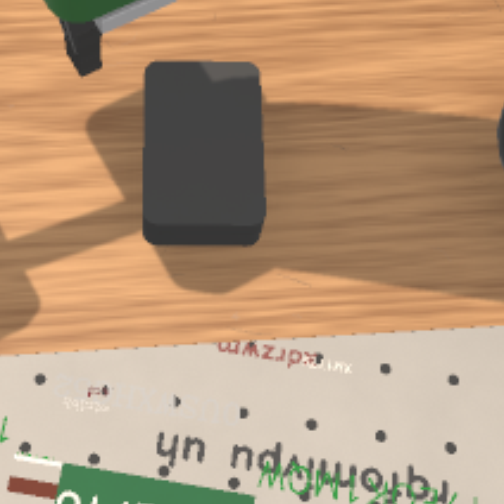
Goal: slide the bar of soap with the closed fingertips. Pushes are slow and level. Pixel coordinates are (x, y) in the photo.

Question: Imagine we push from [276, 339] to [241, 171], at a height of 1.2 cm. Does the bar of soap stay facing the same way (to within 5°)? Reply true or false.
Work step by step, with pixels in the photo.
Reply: In the photo, it goes mostly up.
The center of mass is at [201, 152].
The push's line passes right of the center of mass.
Pushing up, right of the center of mass, turns it counterclockwise.
Answer: false
